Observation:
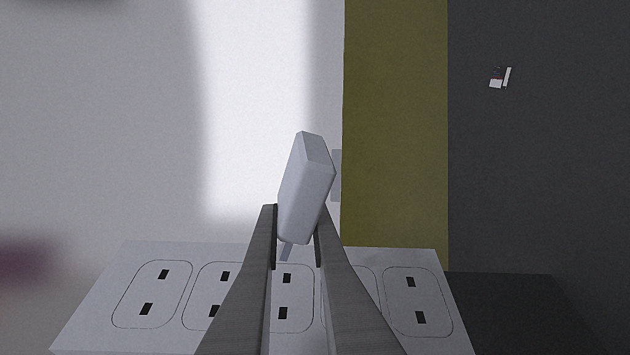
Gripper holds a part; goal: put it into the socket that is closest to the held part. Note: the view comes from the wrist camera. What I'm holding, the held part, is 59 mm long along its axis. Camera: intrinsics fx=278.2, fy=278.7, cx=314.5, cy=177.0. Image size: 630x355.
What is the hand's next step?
Swing the part's rear end 19 degrees left and 9 degrees towards the camera, pivoting on its tip. Twist it 6 degrees clockwise, as seen from its rear end. Move the part 1 mm left and 10 mm towards the camera. Then push it straight in.
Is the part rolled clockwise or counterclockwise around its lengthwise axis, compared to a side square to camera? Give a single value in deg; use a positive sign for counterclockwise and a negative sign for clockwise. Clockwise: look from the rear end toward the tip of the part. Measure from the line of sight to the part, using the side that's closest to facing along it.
13
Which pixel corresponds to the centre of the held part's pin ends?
(282, 242)
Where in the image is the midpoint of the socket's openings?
(285, 294)
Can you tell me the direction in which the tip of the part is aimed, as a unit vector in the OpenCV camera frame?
[-0.31, 0.85, 0.42]
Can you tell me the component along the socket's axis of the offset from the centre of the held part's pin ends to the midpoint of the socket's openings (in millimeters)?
36
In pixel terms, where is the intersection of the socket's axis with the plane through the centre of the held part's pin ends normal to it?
(281, 258)
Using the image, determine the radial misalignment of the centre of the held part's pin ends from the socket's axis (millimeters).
10
